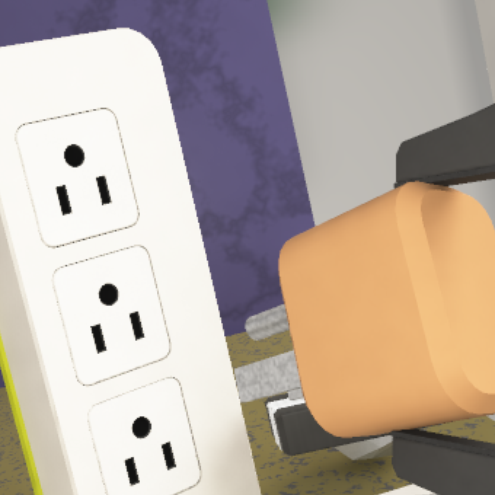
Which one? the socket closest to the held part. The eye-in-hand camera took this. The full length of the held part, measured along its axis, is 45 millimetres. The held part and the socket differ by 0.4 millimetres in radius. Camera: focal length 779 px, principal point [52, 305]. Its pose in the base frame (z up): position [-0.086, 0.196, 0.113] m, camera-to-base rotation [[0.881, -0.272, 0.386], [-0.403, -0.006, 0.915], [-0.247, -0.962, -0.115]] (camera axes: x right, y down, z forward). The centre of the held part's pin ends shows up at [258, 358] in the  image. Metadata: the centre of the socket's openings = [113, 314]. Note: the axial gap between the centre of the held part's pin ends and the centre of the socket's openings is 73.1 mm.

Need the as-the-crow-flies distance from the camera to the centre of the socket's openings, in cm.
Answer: 22.0 cm
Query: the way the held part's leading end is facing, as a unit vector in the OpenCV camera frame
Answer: [-0.49, 0.28, 0.83]
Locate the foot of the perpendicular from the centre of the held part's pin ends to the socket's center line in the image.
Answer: [291, 320]
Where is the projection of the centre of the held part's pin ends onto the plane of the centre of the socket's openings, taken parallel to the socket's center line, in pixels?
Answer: [88, 340]
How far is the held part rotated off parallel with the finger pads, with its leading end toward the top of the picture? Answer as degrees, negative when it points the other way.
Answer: -17
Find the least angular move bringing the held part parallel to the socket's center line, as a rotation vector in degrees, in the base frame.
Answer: [14, 0, -11]
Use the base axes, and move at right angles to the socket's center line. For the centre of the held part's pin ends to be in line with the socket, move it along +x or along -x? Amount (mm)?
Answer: 9.6 mm +x
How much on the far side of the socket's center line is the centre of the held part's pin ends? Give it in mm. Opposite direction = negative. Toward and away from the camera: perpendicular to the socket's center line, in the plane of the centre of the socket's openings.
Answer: -7.4
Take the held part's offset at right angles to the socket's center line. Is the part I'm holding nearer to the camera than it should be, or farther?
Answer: It's nearer than it should be.
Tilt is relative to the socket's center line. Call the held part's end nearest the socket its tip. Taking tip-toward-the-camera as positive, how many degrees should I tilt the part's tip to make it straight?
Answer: -6 degrees
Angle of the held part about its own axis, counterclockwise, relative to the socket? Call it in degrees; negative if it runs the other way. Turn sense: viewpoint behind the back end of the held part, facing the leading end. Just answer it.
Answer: -16
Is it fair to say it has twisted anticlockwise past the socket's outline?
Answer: No
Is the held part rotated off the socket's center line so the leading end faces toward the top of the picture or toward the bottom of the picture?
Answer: Down
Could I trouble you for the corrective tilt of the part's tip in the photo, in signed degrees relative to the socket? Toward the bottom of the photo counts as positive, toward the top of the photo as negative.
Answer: -17°
